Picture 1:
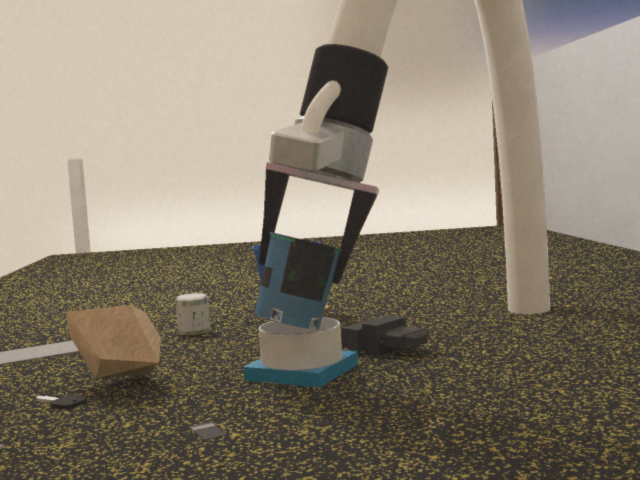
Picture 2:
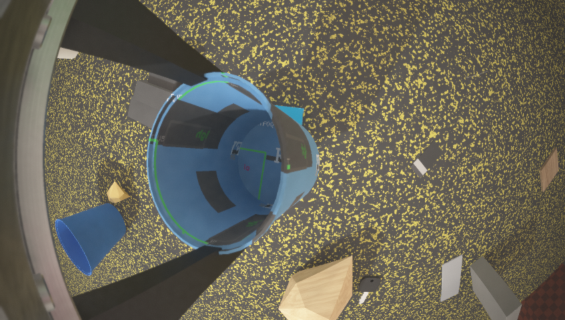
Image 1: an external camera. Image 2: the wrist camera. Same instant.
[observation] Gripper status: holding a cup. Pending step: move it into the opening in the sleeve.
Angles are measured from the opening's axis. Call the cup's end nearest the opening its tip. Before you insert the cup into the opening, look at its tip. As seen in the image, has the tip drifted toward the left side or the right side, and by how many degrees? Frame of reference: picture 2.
The right side, 13 degrees

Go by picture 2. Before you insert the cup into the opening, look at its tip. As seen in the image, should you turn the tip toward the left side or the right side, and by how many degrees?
The left side, 13 degrees

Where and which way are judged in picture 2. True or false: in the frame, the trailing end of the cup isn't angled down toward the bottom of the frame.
True

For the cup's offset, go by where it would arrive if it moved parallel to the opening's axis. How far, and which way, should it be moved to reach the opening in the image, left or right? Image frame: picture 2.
24.9 mm left
